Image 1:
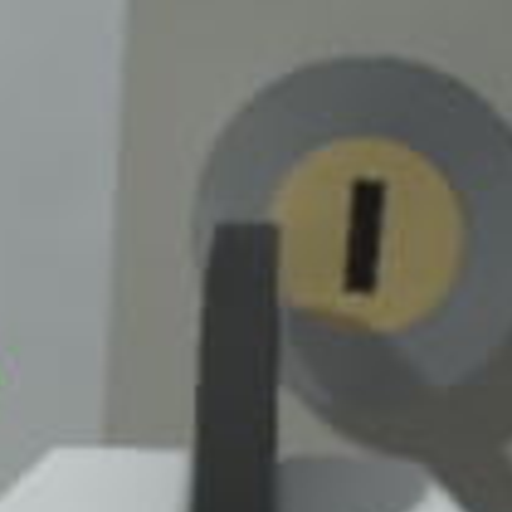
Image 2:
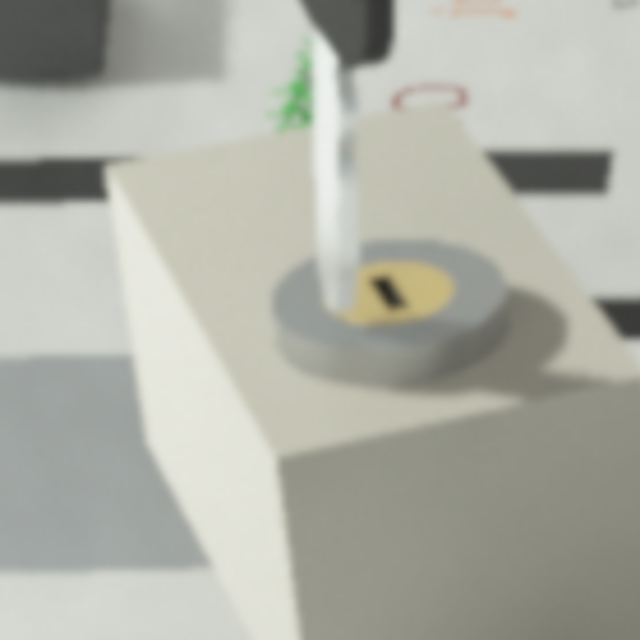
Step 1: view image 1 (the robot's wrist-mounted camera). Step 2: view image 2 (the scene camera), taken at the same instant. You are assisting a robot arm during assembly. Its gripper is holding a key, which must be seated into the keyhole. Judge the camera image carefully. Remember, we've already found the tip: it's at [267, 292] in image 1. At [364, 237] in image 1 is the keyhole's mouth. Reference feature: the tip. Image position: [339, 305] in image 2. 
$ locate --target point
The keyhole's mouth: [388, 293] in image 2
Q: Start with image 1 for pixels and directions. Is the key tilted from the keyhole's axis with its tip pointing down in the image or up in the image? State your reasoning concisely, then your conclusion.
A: Tip at [267, 292]
30 mm back along its center line: [251, 416]
If it were straight, that would be at [214, 368]
The difference has a component of 48.4 px down in the image
At about 17.49 px/mm, that's 48.4 / 17.49 = 2.8 mm
Its tail end leans asin(2.8 / 30) = 5° that way, so its tip points up in the image
=> Up
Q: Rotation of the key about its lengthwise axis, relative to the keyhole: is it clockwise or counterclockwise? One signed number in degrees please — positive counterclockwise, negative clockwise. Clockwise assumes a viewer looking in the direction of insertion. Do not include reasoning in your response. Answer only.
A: 3
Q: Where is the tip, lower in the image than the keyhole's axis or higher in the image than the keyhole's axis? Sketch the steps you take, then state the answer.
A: Tip at [267, 292], keyhole at [364, 237]
Gap along the axis ≈ 2.1 mm
Pushed straight in, it lands at [270, 288]
Its miss has a component of 52.2 px down in the image
Scale that way ≈ 14.18 px/mm
Offset = 52.2 / 14.18 = 3.7 mm
=> Lower
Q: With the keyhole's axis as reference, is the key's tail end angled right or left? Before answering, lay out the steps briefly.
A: Tip at [267, 292]
30 mm back along its center line: [251, 416]
If it were straight, that would be at [214, 368]
The difference has a component of 35.4 px right
At about 17.59 px/mm, that's 35.4 / 17.59 = 2.0 mm
Its tail end leans asin(2.0 / 30) = 4° that way, so its tip points left
=> Right
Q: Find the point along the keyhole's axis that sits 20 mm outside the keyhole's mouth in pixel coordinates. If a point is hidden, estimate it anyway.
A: [347, 274]
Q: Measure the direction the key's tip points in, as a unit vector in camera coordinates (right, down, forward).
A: [-0.01, -0.39, 0.92]
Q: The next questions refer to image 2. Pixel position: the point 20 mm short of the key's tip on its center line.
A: [338, 140]
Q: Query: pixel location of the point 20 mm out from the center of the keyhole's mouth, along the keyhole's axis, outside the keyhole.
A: [369, 125]
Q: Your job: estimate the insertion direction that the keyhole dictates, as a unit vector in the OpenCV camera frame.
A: [-0.02, 0.84, 0.54]
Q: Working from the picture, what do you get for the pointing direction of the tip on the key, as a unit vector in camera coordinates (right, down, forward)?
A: [-0.13, 0.81, 0.57]
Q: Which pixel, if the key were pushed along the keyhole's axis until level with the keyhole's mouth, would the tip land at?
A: [341, 323]
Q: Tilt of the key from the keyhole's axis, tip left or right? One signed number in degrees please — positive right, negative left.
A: -5
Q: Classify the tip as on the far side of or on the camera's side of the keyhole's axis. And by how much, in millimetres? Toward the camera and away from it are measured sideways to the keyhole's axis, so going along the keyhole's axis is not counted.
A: 5.6 mm to the camera's side
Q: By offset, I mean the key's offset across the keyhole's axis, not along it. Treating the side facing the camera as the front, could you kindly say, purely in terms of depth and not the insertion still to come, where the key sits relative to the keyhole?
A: In front of it
